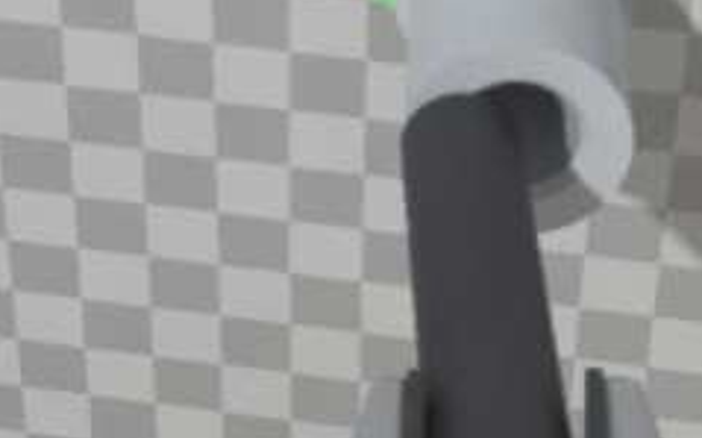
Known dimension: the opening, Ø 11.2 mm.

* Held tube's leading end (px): (460, 142)
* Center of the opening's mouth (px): (517, 142)
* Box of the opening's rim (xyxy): [454, 89, 581, 194]
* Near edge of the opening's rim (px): (517, 88)
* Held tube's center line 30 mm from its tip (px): (492, 397)
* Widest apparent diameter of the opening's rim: 127 px
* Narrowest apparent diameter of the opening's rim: 105 px
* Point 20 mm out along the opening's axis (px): (521, 301)
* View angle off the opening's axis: 37°
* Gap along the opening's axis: 1 mm
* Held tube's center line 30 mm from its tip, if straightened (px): (456, 397)
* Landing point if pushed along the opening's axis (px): (460, 138)

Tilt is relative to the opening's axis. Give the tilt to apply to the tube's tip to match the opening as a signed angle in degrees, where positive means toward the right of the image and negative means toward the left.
+5°

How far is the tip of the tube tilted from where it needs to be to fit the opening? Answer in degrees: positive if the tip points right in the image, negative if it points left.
-5°

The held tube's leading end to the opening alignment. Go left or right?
Right
